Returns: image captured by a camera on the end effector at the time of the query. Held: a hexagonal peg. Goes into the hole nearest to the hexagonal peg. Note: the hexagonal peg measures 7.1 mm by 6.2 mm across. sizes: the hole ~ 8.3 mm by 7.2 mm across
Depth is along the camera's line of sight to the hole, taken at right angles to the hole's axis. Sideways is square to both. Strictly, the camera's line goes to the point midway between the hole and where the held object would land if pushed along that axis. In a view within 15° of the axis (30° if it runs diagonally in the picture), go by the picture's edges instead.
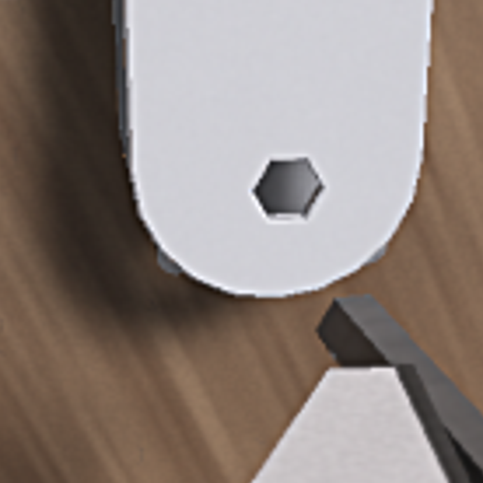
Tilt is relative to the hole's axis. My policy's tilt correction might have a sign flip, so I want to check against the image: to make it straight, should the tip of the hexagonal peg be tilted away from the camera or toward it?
The tip should be tilted away from the camera.
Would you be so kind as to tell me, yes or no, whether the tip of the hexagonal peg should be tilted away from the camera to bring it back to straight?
Yes
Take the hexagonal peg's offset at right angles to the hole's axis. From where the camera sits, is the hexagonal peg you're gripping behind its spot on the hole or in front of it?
Behind
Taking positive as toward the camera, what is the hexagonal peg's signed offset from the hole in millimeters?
-2.4 mm
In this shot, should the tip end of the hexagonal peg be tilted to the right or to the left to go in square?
It should be tilted to the right.
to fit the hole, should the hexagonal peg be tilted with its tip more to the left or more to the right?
right
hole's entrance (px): (287, 191)
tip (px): (350, 325)
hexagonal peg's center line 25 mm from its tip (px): (457, 451)
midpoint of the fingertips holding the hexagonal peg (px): (466, 441)
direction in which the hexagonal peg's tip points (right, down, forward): [-0.22, -0.44, 0.87]
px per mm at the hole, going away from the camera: 8.1
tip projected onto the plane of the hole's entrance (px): (289, 212)
